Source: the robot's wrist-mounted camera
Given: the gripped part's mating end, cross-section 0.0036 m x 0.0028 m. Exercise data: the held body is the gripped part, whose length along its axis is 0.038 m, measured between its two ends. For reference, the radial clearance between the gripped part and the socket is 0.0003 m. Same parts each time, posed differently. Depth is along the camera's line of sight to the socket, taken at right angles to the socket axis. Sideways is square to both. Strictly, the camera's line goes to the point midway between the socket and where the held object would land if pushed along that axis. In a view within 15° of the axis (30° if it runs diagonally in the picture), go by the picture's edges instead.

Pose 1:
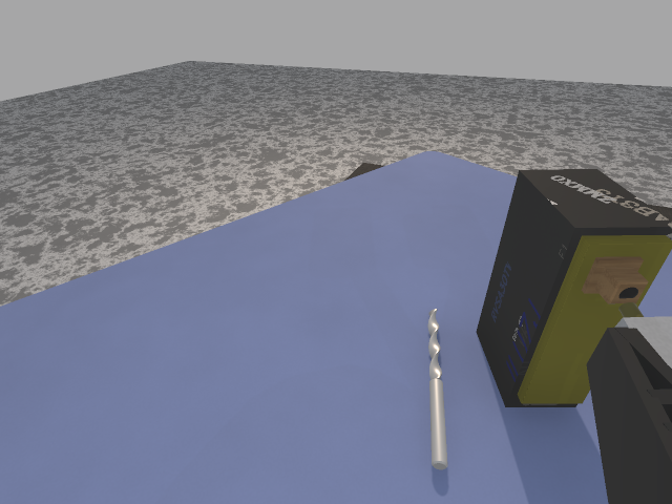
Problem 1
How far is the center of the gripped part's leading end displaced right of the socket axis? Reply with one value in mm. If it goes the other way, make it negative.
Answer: -2.1
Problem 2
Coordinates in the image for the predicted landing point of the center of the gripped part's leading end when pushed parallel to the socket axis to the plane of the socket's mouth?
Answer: (617, 295)
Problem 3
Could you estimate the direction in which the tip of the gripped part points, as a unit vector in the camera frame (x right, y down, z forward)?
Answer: [0.01, -0.72, 0.69]

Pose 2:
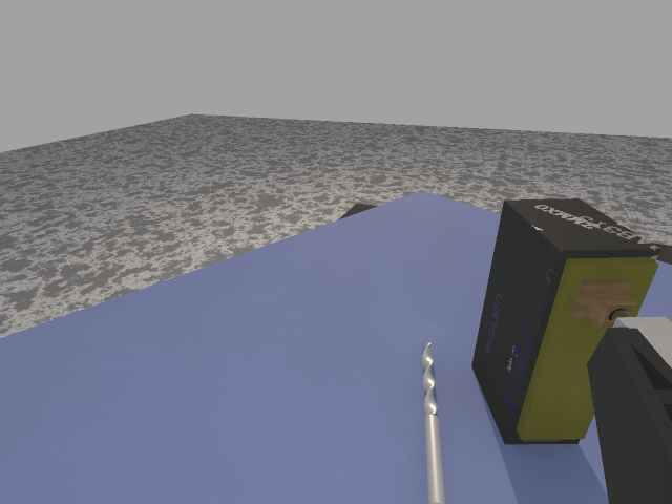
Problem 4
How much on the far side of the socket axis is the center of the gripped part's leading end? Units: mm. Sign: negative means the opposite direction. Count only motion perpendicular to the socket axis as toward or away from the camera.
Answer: 0.1
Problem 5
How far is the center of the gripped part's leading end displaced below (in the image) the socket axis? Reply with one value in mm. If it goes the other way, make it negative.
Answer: -0.2
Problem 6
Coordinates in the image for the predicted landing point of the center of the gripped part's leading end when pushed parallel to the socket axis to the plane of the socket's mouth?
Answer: (619, 315)
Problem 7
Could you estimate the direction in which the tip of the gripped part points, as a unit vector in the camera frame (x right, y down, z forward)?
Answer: [0.01, -0.46, 0.89]

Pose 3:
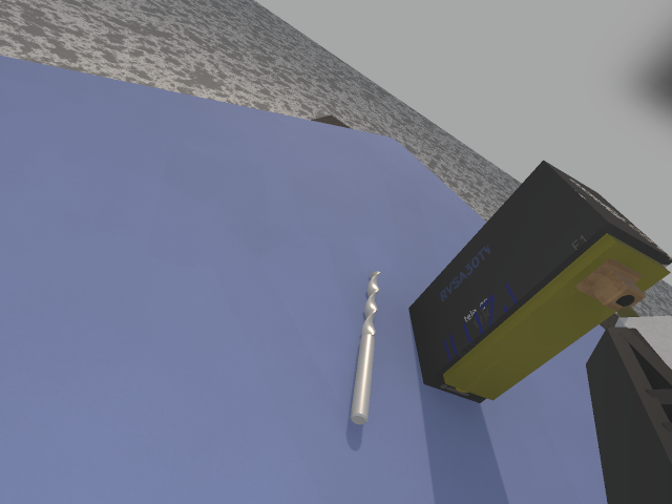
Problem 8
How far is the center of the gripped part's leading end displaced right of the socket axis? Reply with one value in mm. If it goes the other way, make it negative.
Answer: -1.4
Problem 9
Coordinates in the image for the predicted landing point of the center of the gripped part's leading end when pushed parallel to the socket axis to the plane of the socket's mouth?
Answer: (618, 302)
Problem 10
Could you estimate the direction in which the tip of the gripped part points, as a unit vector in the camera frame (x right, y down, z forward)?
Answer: [0.05, -0.59, 0.81]

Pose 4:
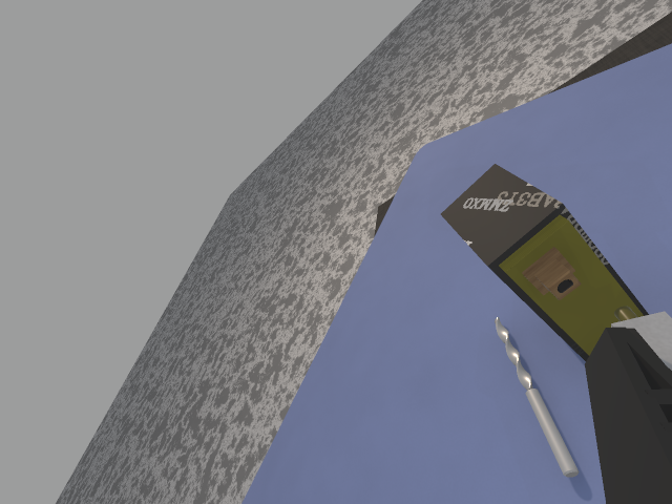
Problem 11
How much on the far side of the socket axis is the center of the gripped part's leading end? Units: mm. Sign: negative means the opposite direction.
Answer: 4.8
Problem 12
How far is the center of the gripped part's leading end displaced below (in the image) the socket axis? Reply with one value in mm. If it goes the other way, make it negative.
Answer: -4.2
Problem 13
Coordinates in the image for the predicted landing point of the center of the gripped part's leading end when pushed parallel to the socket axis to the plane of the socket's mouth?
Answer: (587, 283)
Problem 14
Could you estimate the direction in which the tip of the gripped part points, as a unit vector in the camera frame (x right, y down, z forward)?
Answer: [0.00, -0.59, 0.81]

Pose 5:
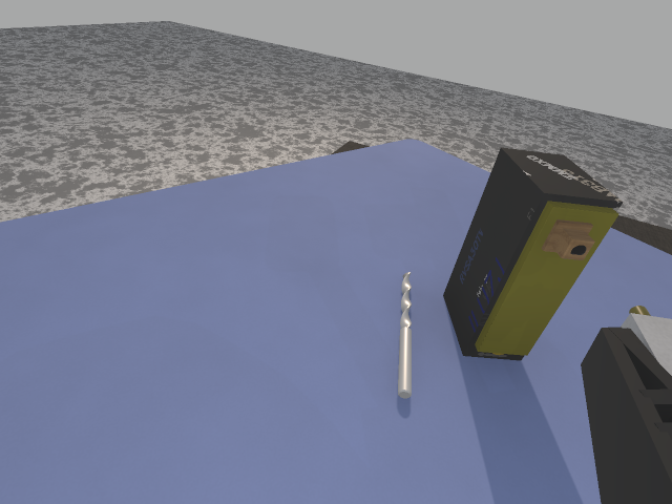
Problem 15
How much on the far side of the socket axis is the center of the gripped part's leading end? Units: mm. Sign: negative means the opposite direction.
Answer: -0.9
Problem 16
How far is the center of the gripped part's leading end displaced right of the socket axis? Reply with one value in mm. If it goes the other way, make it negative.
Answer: 1.1
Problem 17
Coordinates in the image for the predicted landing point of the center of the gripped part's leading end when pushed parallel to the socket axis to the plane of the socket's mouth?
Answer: (580, 247)
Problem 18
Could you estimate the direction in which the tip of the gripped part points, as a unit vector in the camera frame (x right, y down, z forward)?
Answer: [0.19, -0.61, 0.77]

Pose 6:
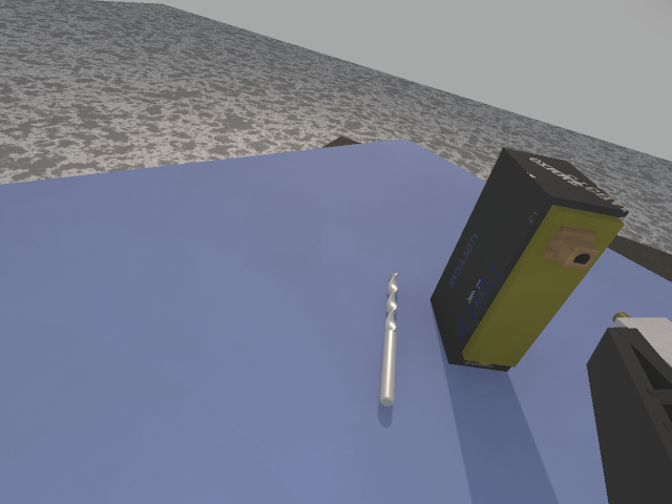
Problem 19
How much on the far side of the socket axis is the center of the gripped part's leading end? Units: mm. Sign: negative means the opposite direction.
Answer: 2.2
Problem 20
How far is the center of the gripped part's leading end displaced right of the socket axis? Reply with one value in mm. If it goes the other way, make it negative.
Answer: -1.9
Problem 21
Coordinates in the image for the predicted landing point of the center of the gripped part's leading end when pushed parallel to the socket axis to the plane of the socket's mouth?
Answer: (578, 267)
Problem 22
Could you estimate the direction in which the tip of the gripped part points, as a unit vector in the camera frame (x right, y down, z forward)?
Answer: [0.03, -0.41, 0.91]

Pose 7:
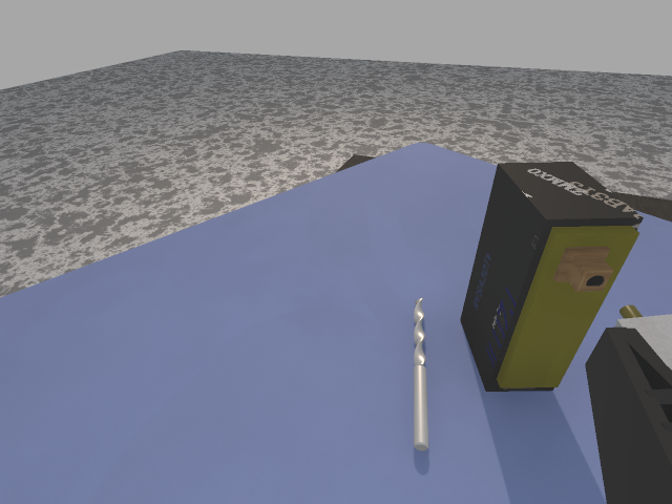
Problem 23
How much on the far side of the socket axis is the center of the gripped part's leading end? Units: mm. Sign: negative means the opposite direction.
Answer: 2.8
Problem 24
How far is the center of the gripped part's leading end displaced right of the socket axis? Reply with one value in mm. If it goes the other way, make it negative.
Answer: 1.5
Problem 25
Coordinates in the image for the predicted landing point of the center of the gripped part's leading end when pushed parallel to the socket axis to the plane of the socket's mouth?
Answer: (605, 284)
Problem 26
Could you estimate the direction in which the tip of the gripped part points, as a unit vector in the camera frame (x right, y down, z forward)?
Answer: [0.06, -0.63, 0.77]

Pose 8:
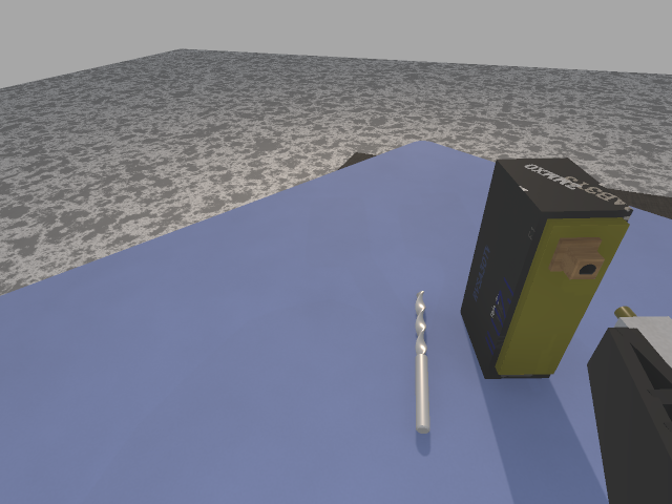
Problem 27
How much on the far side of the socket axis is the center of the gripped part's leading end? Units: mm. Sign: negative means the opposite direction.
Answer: 0.0
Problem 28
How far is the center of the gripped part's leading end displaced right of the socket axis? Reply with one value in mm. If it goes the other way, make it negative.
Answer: 0.0
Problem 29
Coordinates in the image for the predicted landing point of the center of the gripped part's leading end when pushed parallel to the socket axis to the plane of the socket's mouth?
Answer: (587, 270)
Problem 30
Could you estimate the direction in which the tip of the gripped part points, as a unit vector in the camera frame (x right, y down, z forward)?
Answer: [0.00, -0.59, 0.81]
